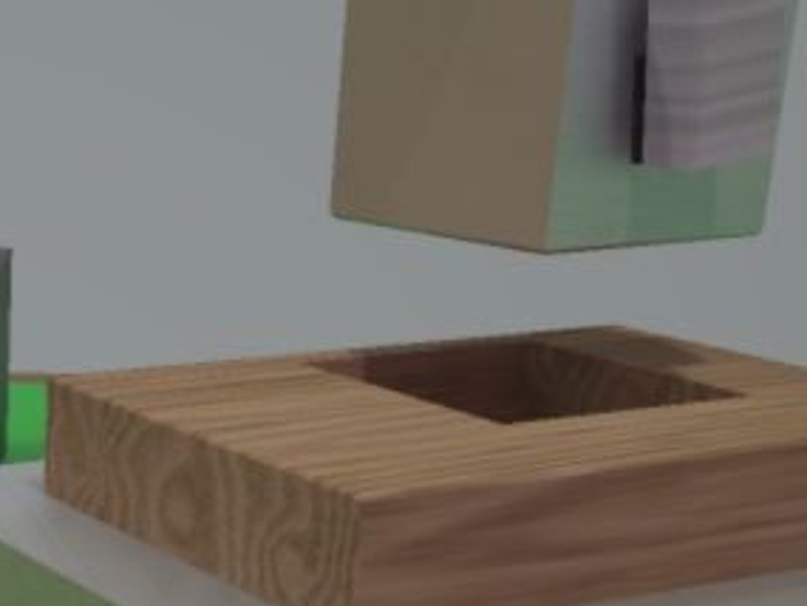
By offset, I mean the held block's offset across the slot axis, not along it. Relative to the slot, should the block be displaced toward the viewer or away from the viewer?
Toward the viewer
